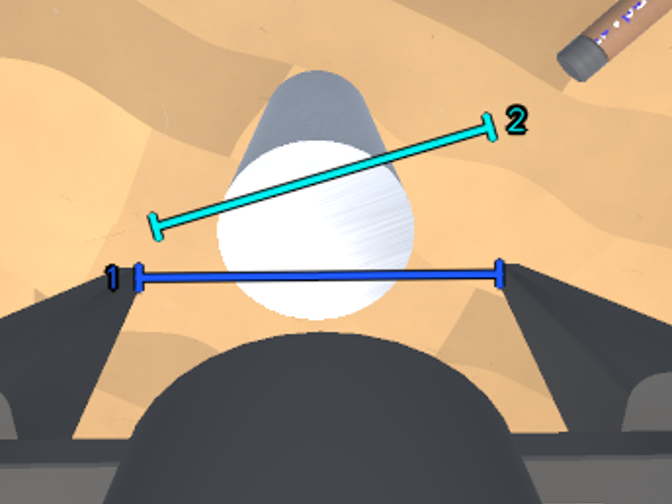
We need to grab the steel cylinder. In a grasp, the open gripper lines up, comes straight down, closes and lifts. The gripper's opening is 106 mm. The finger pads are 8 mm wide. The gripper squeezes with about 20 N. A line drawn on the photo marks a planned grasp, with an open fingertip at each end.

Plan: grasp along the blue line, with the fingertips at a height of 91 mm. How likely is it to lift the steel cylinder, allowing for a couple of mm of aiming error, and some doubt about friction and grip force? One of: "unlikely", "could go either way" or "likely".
unlikely
